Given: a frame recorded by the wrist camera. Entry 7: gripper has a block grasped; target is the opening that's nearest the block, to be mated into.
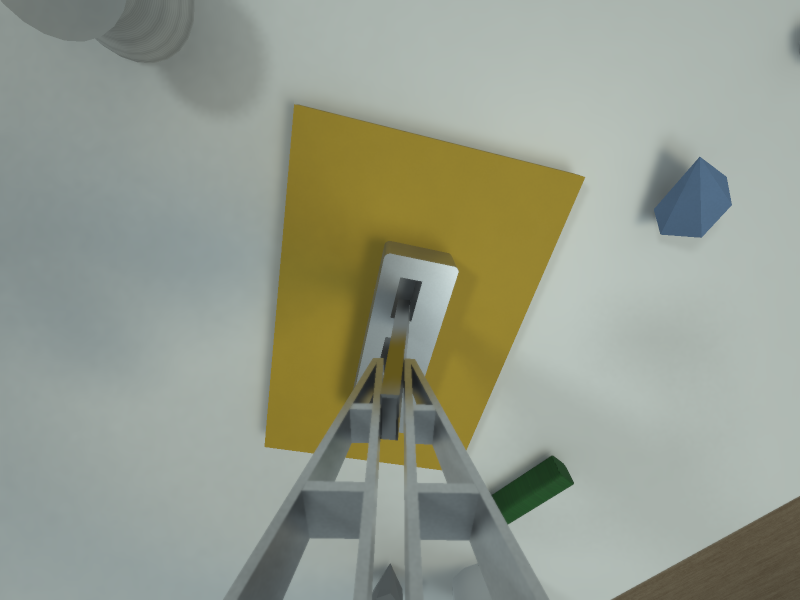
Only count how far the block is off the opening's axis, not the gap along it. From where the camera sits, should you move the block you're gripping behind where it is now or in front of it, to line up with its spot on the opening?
In front
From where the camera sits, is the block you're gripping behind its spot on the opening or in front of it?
Behind
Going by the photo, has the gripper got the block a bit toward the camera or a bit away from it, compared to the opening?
A bit away from the camera, 5.7 mm.
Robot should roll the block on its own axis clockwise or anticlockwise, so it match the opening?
clockwise
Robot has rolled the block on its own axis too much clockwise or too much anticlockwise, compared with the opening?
anticlockwise
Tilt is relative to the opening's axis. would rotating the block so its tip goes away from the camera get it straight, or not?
no
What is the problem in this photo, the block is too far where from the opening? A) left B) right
A
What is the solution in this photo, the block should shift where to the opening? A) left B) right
B
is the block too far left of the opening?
yes
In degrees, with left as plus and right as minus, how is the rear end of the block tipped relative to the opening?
+5°
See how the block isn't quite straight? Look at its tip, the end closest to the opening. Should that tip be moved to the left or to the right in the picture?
Left
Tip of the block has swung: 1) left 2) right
2
